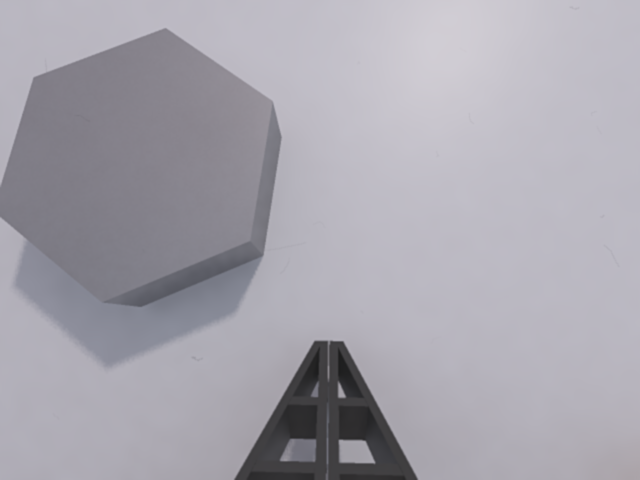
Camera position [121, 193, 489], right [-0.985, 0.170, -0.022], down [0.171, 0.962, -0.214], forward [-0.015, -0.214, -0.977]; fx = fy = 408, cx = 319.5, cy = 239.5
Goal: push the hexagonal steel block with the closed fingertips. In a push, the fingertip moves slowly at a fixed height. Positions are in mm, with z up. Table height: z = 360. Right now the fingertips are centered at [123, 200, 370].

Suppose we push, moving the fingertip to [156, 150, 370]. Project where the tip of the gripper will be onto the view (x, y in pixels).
[192, 208]

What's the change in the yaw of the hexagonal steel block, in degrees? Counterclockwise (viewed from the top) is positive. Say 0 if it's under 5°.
0
